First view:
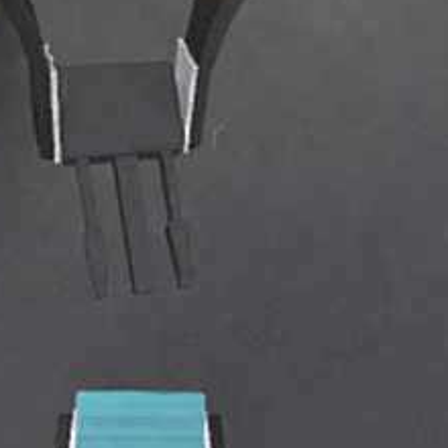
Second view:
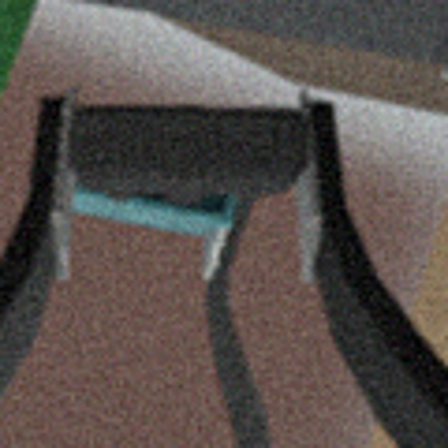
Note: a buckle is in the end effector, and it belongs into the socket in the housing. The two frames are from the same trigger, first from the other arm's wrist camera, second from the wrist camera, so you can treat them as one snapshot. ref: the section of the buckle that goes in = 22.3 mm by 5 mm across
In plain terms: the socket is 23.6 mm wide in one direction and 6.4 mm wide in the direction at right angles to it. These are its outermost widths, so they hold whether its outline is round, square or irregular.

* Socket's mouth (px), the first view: (140, 391)
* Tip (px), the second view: (182, 186)
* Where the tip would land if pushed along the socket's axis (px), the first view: (143, 392)
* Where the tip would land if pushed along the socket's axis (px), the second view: (159, 198)

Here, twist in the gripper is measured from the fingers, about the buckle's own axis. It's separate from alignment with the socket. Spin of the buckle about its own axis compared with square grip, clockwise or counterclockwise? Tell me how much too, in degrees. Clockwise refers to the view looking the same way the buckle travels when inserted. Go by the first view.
0 deg
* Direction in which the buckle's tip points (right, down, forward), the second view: [-0.04, 0.25, 0.97]
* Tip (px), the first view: (144, 292)

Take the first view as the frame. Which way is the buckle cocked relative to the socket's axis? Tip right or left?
Right

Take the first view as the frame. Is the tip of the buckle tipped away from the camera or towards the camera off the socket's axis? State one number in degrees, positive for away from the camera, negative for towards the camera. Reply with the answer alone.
1

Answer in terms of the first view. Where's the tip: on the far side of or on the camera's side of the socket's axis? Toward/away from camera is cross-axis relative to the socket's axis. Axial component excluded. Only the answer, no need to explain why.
Camera's side

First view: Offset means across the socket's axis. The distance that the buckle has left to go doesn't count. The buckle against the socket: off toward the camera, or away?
toward the camera
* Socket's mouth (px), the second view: (159, 182)

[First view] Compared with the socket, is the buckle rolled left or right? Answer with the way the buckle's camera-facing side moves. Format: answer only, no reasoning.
Right
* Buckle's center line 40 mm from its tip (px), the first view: (115, 104)
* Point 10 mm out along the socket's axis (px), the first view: (141, 344)
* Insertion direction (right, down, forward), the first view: [-0.01, 1.00, -0.04]

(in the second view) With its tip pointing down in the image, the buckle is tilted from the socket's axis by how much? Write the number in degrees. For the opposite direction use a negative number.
1

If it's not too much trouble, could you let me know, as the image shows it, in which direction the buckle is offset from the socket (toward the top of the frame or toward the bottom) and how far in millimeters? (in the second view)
Toward the bottom of the frame, 2.5 mm

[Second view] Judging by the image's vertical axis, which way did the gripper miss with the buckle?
Down
